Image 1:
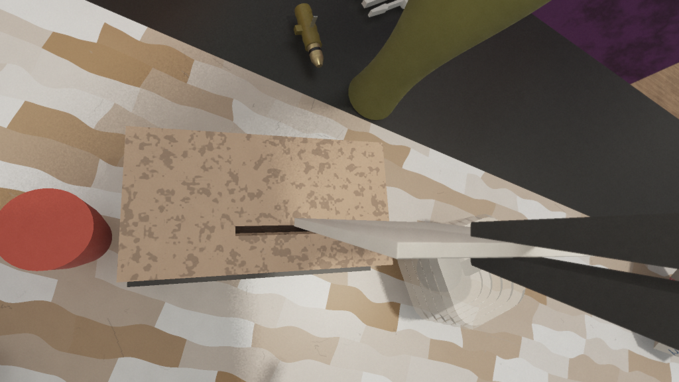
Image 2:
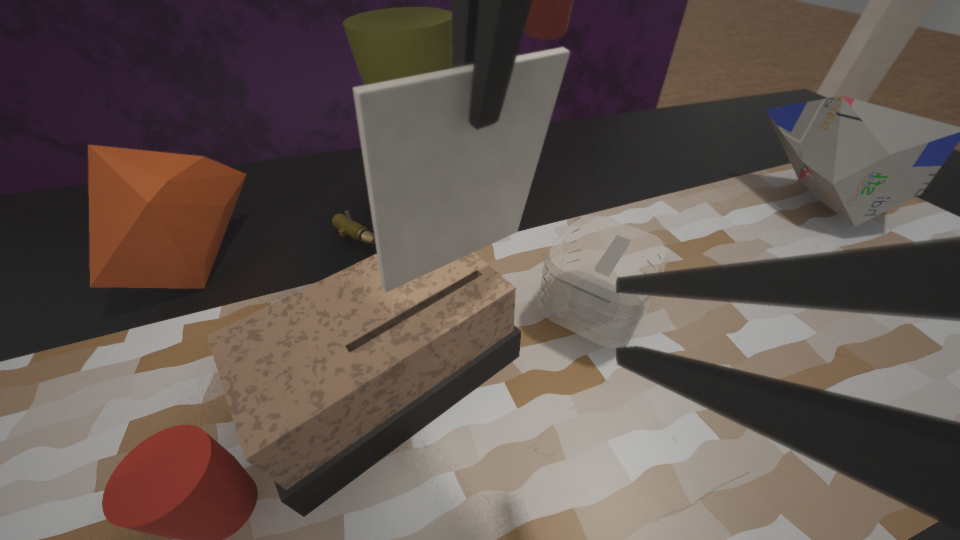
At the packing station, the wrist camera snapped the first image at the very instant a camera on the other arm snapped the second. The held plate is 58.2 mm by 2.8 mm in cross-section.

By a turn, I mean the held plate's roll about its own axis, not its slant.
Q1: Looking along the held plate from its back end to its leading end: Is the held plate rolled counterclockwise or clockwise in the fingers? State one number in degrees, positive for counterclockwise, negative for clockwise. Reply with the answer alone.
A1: -3

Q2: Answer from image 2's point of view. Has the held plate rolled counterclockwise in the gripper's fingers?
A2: No
